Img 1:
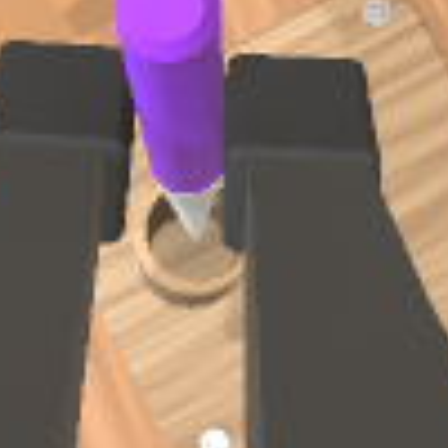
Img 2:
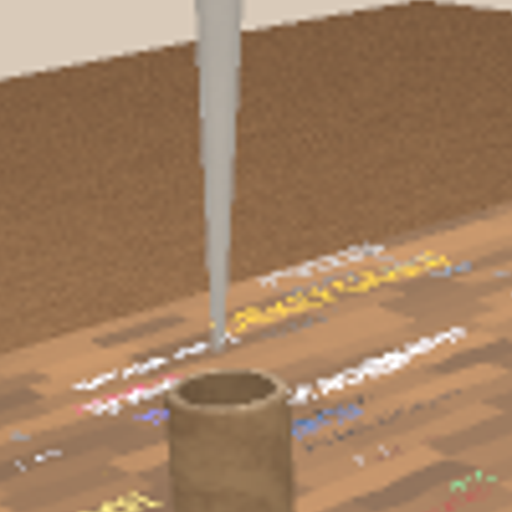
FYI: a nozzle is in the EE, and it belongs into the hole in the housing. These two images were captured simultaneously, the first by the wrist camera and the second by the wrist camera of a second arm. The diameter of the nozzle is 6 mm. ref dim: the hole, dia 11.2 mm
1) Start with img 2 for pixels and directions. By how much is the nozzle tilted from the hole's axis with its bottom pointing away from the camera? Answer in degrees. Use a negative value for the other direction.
-2
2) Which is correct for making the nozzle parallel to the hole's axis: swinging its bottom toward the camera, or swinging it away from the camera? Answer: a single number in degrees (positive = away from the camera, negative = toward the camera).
2
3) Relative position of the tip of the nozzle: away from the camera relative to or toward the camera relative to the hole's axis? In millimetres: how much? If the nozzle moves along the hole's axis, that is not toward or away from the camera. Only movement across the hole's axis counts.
0 mm
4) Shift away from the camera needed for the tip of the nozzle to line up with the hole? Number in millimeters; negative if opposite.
0
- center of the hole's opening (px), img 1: [196, 231]
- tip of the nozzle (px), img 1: [197, 234]
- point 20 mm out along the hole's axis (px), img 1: [199, 217]
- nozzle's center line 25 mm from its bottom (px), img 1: [192, 201]
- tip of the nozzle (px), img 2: [218, 348]
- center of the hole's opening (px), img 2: [226, 388]
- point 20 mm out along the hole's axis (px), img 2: [216, 217]
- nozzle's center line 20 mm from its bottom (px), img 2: [218, 172]
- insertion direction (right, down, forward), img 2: [0.05, 0.93, 0.37]
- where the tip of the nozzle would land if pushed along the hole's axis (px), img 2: [220, 389]
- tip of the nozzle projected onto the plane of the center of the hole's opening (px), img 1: [196, 237]
